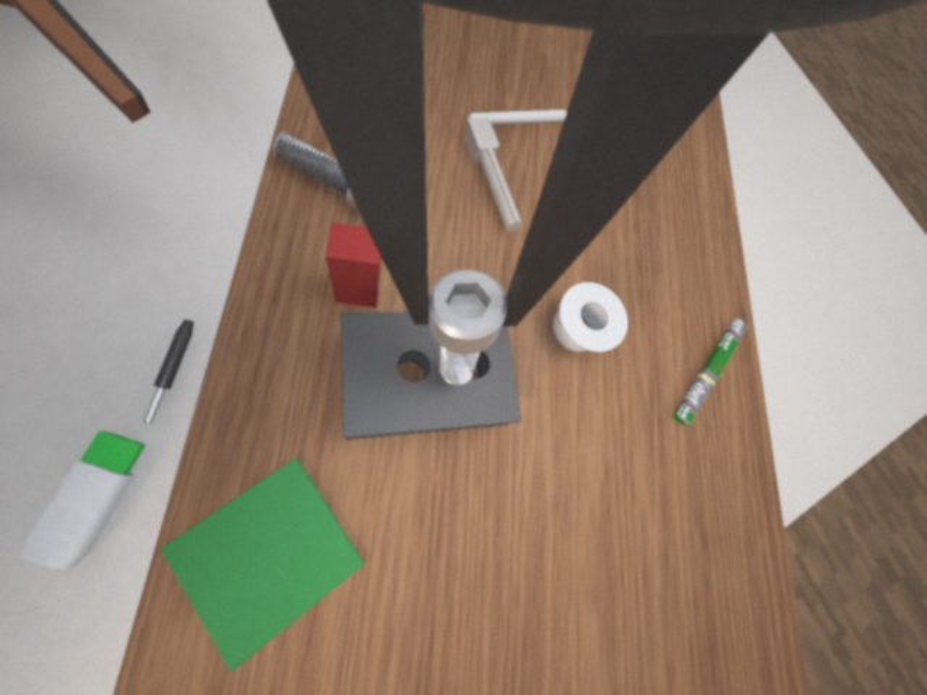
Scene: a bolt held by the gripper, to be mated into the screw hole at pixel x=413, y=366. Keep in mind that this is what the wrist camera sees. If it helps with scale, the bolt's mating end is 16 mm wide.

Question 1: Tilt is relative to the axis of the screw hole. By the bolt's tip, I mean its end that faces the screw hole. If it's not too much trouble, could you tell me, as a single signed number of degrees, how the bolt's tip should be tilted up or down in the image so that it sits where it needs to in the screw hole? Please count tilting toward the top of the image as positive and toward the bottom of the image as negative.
+5.8°

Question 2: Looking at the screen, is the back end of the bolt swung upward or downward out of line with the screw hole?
upward

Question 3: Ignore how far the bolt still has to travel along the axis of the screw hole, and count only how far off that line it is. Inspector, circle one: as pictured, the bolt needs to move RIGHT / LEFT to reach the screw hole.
Left

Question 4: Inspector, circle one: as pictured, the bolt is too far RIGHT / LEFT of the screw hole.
Right

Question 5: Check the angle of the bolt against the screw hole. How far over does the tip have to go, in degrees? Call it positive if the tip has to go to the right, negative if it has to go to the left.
-8.8°

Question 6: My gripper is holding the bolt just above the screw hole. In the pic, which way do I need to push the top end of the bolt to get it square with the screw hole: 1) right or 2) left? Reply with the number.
1

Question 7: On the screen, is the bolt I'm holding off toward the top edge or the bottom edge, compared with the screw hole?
bottom

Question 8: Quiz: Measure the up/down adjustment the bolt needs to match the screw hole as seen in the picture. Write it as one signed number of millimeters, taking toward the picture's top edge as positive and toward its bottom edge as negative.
+3.4 mm

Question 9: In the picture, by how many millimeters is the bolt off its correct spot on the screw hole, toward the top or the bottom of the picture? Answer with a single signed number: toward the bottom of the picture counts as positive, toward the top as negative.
+3.4 mm
